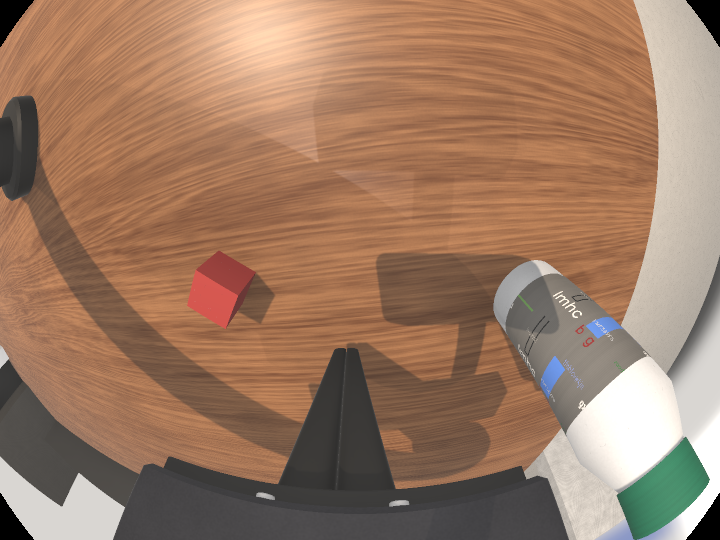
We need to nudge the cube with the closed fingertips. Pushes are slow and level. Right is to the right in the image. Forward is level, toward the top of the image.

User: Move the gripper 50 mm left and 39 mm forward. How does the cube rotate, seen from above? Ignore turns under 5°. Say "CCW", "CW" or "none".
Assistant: CCW

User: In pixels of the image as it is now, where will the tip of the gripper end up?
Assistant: (226, 276)

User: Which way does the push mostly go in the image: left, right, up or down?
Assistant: left
